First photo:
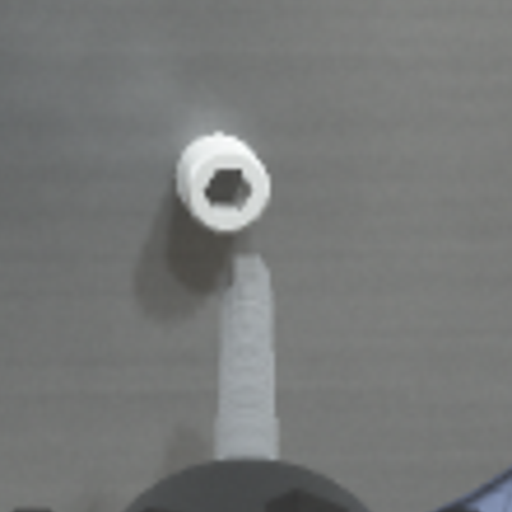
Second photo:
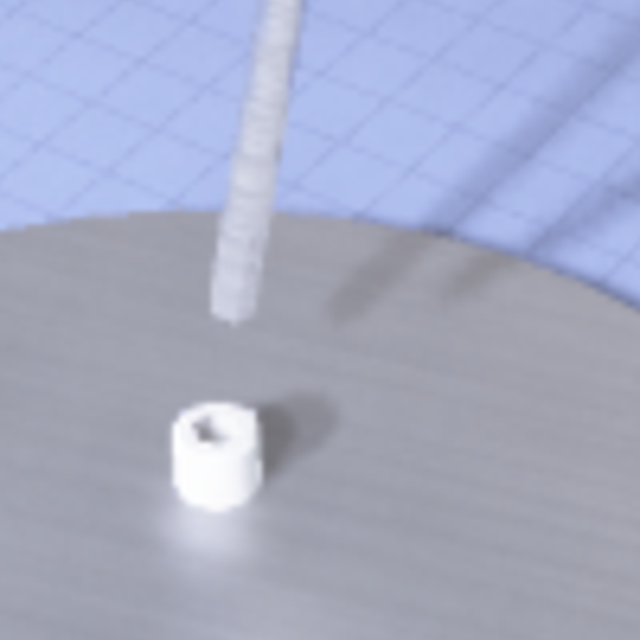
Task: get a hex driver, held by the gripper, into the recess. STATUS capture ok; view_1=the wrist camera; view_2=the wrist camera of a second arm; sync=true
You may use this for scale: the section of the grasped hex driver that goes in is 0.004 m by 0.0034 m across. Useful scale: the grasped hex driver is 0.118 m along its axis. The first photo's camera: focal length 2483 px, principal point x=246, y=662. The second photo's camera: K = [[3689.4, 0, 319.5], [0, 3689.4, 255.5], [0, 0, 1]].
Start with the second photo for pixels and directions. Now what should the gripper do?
Tilt the hex driver's back end 9° left and 4° to the far side, pivoting on its tip. Shift the hex driver 1.9 mm left and 4.4 mm to the near side. Then guide it straight in.
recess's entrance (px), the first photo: x=228, y=191
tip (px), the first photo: x=246, y=275
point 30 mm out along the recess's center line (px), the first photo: x=294, y=280
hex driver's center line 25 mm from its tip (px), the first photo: x=246, y=359
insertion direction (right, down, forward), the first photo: [-0.17, -0.39, 0.90]
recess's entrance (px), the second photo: x=216, y=428
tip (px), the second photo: x=231, y=308
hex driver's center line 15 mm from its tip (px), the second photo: x=253, y=176
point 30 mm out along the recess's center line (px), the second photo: x=199, y=148
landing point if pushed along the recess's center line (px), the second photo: x=236, y=392
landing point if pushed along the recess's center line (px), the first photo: x=227, y=247

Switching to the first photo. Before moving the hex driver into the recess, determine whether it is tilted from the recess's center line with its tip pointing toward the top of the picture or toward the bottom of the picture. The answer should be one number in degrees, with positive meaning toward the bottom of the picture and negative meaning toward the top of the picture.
0

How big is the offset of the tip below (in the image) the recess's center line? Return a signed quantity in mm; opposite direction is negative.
4.8

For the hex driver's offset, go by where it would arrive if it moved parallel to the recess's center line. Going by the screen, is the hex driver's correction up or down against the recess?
The correction is up on the screen.
